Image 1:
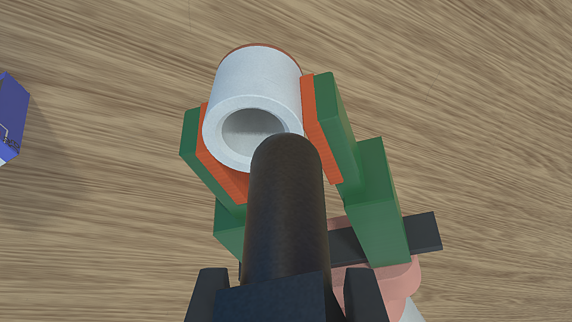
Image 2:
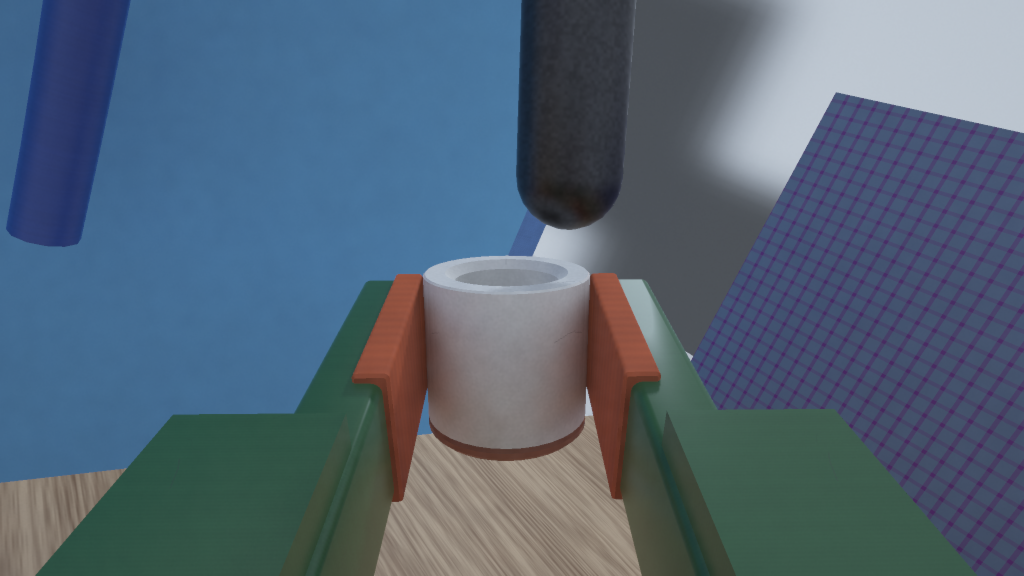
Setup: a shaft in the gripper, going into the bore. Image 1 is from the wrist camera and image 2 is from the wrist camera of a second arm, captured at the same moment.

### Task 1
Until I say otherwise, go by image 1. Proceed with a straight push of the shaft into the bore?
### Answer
Not yet. Move the shaft 11.7 mm left and 5.8 mm to the far side. Then guide it straight in.
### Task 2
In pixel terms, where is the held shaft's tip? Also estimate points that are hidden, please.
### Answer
[286, 145]
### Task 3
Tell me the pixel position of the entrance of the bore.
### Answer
[252, 137]
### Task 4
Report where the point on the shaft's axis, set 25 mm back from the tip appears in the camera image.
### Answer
[286, 200]
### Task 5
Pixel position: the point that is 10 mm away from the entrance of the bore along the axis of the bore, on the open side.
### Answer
[250, 156]
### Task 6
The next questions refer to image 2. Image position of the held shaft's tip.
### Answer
[566, 228]
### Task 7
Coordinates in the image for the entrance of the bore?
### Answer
[506, 271]
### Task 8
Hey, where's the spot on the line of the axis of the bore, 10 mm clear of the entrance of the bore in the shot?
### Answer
[506, 226]
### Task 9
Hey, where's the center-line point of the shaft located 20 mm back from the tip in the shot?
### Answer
[571, 133]
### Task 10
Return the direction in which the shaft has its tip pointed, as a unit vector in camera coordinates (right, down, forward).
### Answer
[-0.03, 0.97, 0.24]
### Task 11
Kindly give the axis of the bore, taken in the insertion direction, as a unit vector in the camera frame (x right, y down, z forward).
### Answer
[0.00, 0.97, 0.25]
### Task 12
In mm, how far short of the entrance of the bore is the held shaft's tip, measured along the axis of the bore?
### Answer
9.4 mm
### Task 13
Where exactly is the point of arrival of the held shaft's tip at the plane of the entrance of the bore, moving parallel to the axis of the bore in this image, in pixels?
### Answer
[565, 270]
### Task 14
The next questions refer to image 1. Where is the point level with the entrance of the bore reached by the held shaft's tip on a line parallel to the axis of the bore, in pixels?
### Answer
[286, 127]
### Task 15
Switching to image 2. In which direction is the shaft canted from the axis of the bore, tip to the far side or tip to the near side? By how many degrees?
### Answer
0.7° to the near side
